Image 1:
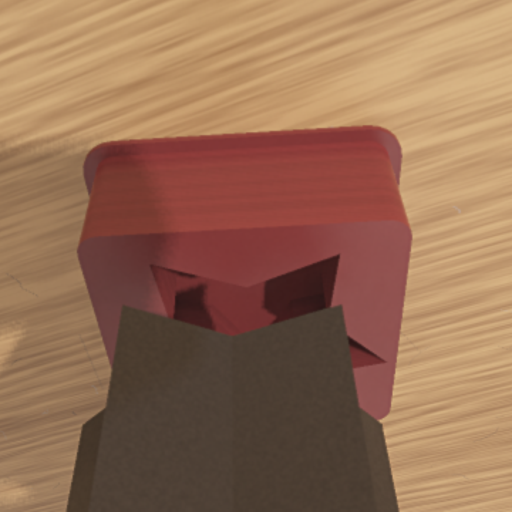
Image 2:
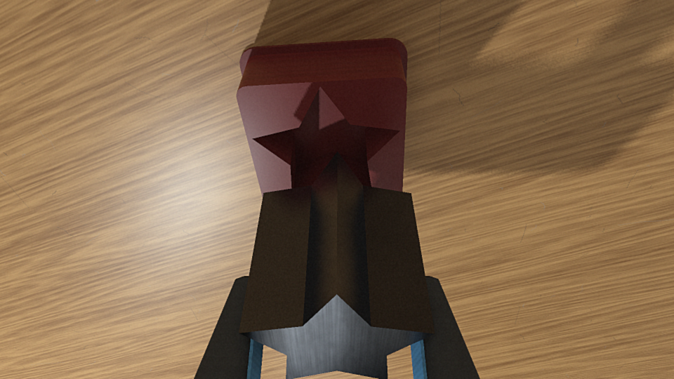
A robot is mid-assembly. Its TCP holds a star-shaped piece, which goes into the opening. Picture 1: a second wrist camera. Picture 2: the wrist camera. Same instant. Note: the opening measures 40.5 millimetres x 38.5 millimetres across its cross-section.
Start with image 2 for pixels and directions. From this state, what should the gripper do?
Roll the star-shaped piece 4 degrees counterclockwise, as seen from its rear end. Move the star-shaped piece 3.0 mm left and 7.8 mm toward the camera. Then push it straight in.
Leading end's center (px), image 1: [232, 395]
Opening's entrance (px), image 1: [251, 341]
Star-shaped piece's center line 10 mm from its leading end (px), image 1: [232, 472]
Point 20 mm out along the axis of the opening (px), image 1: [255, 472]
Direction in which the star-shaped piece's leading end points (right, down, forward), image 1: [0.00, -0.61, 0.79]
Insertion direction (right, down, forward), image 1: [-0.01, -0.63, 0.78]
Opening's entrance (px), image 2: [327, 153]
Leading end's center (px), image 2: [337, 209]
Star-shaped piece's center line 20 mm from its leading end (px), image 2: [337, 270]
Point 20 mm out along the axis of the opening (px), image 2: [325, 203]
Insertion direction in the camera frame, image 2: [0.01, -0.68, 0.73]
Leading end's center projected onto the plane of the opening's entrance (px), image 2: [337, 174]
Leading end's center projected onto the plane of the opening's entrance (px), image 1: [231, 306]
